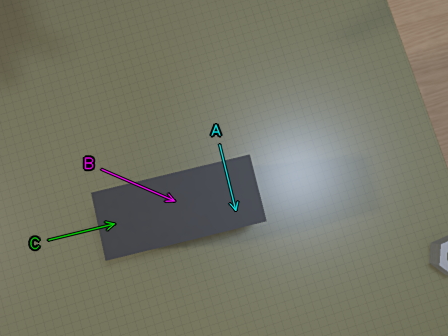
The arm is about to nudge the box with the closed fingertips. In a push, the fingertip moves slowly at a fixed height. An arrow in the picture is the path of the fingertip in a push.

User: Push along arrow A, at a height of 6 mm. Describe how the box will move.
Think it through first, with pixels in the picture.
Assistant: The push goes from (219, 144) to (235, 210).
In the picture, it goes mostly down.
The center of mass is at (184, 207). Projected to the push's height, it's at (189, 208).
The push's line passes right of the center of mass.
Pushing down, right of the center of mass, turns it clockwise.
Answer: It slides, and turns clockwise by about 30° (seen from above).
